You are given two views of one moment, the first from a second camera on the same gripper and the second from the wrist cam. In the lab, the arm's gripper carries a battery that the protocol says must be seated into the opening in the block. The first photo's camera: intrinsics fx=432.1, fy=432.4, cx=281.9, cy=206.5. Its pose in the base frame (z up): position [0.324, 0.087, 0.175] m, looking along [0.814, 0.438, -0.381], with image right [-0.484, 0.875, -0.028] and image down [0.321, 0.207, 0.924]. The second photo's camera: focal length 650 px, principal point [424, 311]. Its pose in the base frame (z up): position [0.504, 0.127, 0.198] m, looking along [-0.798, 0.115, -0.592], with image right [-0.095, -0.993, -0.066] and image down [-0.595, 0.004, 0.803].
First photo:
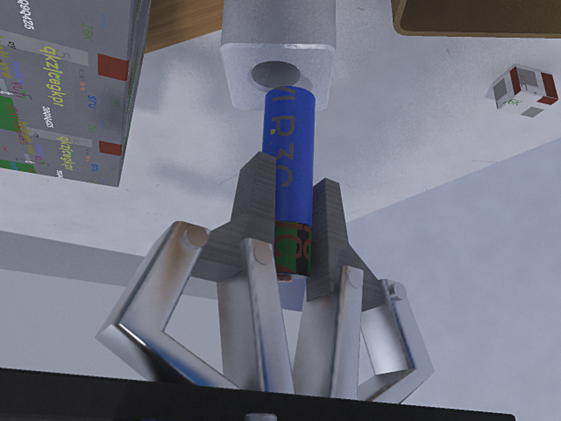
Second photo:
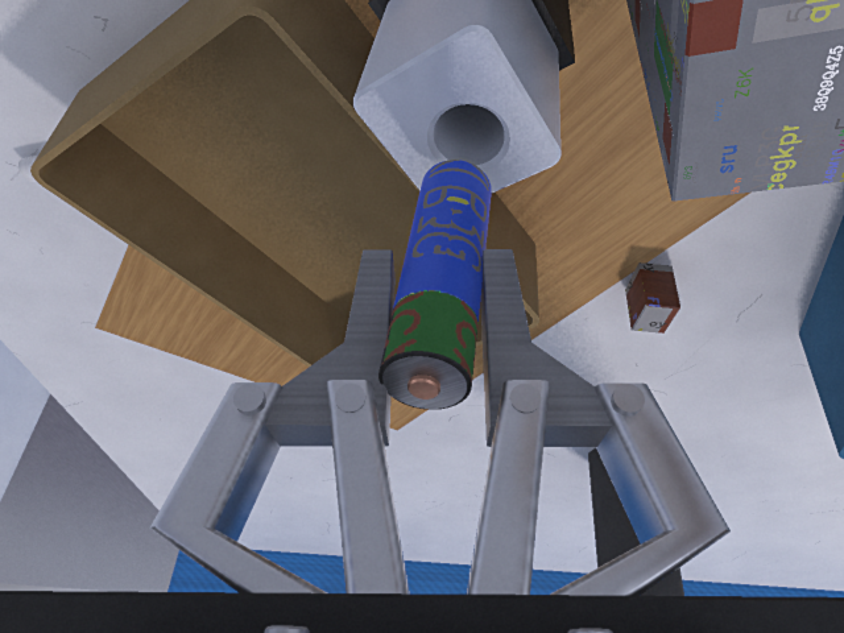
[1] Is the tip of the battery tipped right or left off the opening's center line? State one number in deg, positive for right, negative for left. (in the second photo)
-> 1

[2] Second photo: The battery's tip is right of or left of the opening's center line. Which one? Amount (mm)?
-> Left, 1.0 mm

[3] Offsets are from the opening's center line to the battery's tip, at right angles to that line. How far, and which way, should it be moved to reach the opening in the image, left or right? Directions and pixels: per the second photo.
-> 1.0 mm right

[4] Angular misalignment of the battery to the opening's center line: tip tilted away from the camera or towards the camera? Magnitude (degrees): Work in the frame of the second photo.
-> Away, 3 deg

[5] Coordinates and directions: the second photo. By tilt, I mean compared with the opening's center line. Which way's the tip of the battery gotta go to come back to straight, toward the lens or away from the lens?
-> Toward

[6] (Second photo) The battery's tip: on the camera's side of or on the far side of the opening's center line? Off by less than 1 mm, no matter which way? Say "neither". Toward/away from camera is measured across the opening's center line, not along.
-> Far side

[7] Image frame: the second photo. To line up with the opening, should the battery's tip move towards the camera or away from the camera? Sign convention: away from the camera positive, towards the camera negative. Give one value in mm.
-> -5.9
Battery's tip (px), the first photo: [290, 98]
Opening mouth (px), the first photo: [275, 78]
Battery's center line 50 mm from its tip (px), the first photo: [282, 276]
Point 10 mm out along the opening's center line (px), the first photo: [274, 108]
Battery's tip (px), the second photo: [456, 188]
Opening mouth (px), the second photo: [468, 139]
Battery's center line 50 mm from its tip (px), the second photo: [424, 383]
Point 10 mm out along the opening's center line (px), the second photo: [464, 169]
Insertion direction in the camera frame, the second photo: [0.12, -0.75, 0.65]
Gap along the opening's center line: 8.9 mm
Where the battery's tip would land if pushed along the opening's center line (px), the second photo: [460, 162]
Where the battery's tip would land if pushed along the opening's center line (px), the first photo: [290, 70]
